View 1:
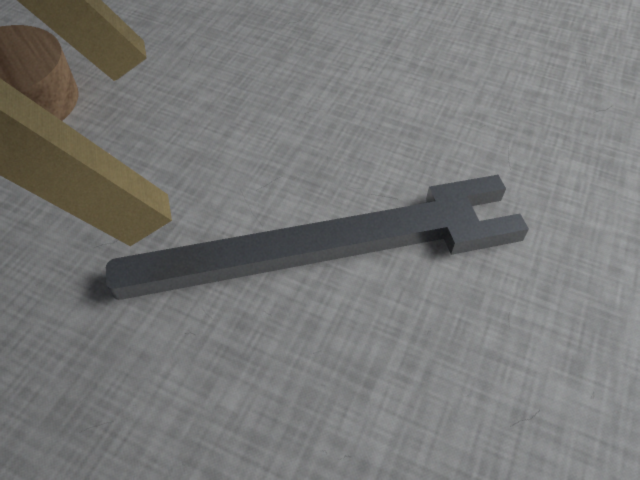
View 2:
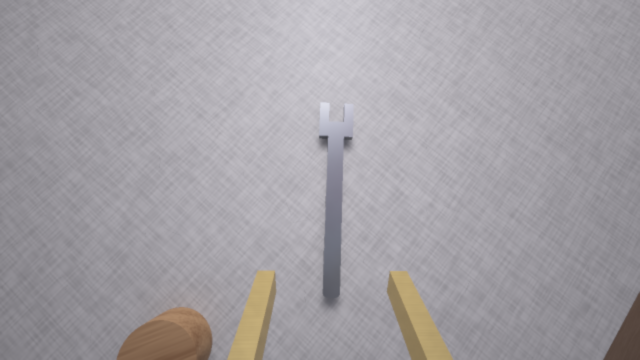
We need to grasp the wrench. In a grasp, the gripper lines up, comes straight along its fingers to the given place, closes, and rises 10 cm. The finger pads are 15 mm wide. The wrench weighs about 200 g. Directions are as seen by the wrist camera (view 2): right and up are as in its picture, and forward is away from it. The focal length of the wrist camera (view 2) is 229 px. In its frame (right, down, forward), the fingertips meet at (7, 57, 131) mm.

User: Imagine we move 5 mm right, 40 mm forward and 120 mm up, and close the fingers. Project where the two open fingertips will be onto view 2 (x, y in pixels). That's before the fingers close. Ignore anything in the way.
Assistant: (292, 94) and (378, 96)

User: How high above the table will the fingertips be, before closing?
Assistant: 57 mm

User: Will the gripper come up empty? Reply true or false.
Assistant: true

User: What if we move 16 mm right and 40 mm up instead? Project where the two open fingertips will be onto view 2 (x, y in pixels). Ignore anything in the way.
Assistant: (304, 209) and (415, 210)

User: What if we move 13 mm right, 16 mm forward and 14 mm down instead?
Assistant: (301, 291) and (400, 291)
